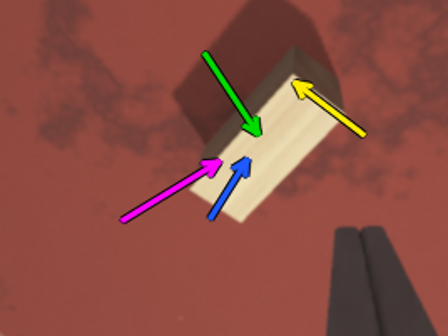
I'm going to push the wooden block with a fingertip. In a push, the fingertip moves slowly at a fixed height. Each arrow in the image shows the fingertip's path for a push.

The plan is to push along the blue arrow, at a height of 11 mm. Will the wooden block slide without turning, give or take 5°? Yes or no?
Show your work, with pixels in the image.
The push goes from (210, 217) to (246, 160).
In the image, it goes mostly up.
The center of mass is at (268, 131). Projected to the push's height, it's at (268, 126).
The push's line passes through the center of mass.
Pushing up, through the center of mass, slides it with almost no turn.
Answer: Yes
